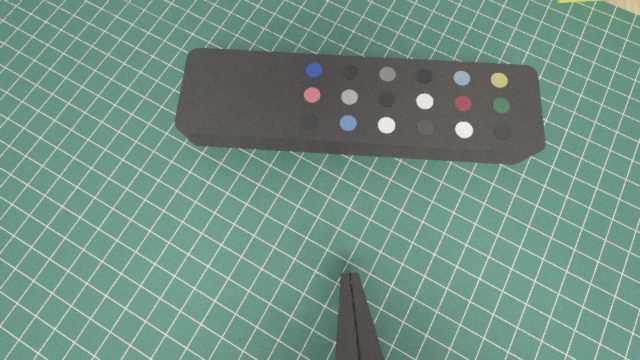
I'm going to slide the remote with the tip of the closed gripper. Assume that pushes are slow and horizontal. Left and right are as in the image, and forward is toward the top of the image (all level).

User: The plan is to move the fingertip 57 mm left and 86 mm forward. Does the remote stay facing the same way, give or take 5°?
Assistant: No

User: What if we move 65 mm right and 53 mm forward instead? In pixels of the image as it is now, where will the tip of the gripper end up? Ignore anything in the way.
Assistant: [496, 156]

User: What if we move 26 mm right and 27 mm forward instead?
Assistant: [409, 215]
